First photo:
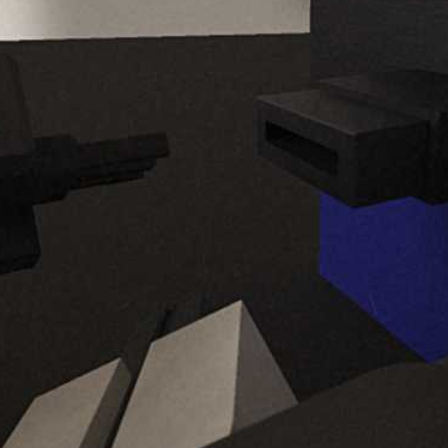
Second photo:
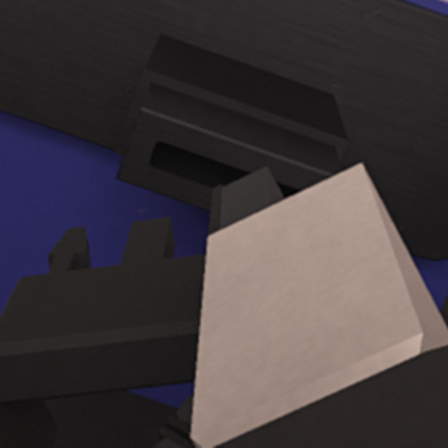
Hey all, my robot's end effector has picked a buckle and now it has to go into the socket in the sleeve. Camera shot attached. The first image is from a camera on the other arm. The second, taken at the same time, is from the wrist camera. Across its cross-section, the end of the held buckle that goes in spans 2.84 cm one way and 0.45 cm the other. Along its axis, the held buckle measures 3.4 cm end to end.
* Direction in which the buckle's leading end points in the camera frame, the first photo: [0.90, -0.15, 0.41]
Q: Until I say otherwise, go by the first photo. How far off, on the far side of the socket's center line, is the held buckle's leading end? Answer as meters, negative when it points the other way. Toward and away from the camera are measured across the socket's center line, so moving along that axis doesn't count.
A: 0.0105
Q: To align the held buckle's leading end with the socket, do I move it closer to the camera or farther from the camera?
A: Closer
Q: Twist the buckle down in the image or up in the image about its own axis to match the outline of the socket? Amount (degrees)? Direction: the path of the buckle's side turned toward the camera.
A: Down, 28 degrees
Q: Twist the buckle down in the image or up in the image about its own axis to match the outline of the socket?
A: Down
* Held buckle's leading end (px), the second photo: (154, 231)
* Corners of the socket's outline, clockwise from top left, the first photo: (265, 119), (338, 151), (337, 178), (265, 141)
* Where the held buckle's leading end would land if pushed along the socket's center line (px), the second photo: (170, 164)
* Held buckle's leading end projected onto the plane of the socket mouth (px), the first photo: (273, 138)
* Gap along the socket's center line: 0.0277 m
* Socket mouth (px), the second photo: (229, 179)
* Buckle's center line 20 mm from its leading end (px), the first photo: (49, 173)
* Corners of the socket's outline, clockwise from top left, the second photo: (156, 139), (311, 193), (301, 219), (147, 165)
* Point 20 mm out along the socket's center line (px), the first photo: (207, 160)
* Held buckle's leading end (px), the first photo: (152, 157)
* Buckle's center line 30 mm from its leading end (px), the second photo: (128, 344)
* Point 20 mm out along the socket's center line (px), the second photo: (226, 227)
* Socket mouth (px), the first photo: (297, 145)
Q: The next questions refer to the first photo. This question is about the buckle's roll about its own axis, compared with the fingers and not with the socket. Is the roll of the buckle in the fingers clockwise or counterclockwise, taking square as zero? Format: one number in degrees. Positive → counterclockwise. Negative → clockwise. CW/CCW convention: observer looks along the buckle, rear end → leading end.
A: -19
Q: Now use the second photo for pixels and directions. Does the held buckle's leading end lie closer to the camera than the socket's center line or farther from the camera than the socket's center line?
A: Closer
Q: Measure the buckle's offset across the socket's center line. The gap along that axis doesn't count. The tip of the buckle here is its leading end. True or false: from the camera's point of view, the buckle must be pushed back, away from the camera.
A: True
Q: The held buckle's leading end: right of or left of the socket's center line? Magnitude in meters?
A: Left, 0.0107 m
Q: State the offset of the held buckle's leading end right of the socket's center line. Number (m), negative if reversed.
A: -0.0107
